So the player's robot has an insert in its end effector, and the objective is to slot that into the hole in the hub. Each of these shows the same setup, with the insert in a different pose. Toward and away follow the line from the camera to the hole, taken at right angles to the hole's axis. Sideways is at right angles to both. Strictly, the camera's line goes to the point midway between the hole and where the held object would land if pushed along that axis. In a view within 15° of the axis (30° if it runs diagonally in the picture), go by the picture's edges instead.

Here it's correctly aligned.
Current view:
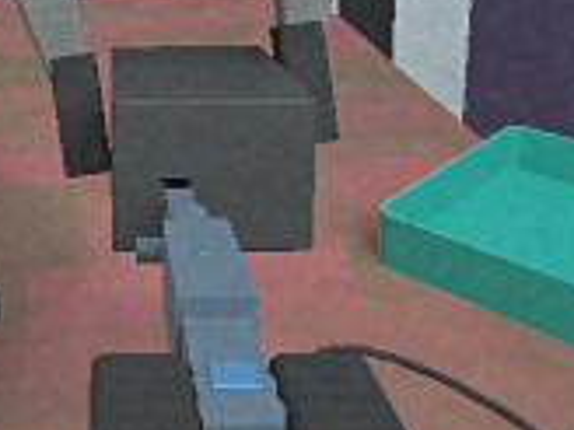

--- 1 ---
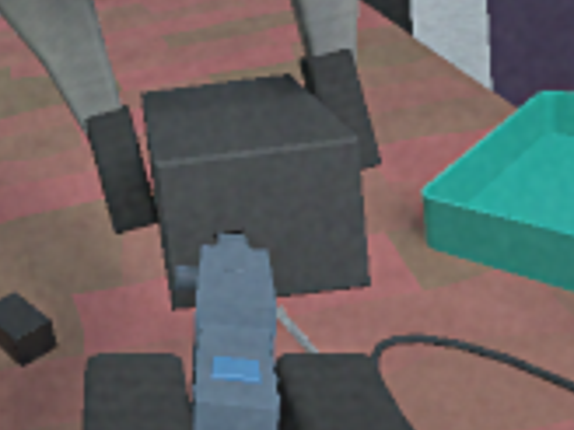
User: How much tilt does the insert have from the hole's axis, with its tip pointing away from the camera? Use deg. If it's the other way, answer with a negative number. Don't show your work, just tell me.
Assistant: 9.8

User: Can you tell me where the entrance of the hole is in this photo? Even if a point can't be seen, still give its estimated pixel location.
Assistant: x=228, y=241

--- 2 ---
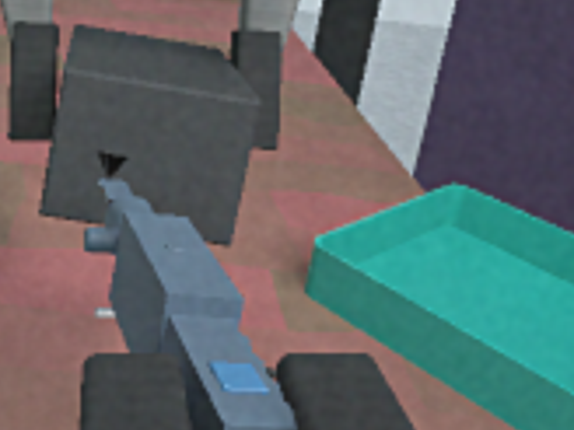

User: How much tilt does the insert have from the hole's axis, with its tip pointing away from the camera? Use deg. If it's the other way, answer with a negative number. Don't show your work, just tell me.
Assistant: -2.1

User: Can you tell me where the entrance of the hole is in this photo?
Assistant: x=111, y=163

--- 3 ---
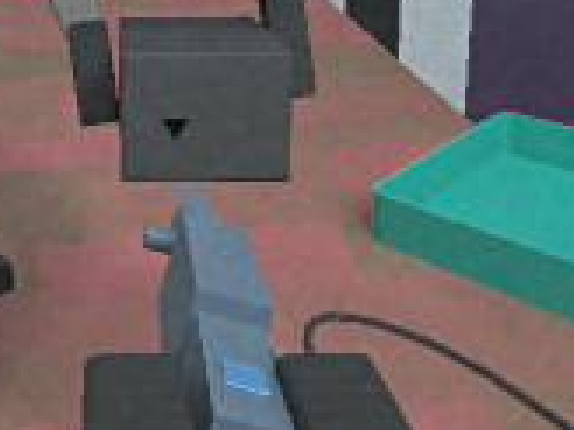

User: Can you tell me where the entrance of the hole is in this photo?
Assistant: x=175, y=127
